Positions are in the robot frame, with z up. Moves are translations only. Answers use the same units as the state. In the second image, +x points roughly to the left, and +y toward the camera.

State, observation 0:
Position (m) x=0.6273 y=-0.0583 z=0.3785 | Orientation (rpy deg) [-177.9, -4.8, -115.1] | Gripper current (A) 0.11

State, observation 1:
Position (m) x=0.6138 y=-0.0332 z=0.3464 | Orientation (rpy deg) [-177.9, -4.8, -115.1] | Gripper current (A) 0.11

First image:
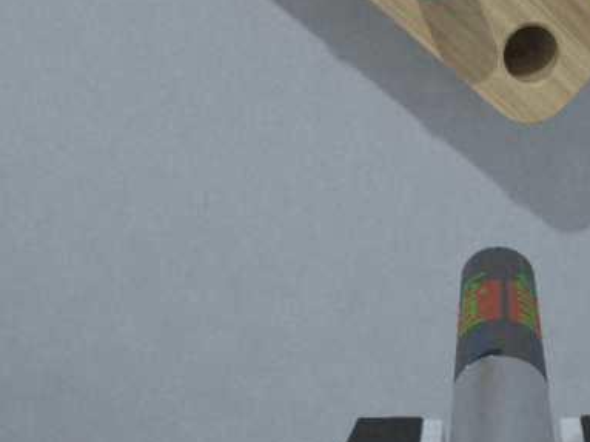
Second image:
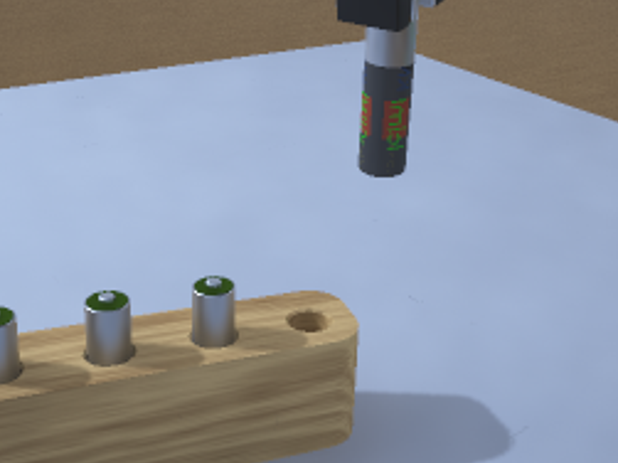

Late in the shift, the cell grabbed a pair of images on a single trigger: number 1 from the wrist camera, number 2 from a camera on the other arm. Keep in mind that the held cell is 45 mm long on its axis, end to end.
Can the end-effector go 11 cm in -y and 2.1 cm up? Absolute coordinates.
x=0.6138 y=-0.1432 z=0.3674

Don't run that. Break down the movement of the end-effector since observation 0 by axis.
x=-0.0135 y=0.0251 z=-0.0321
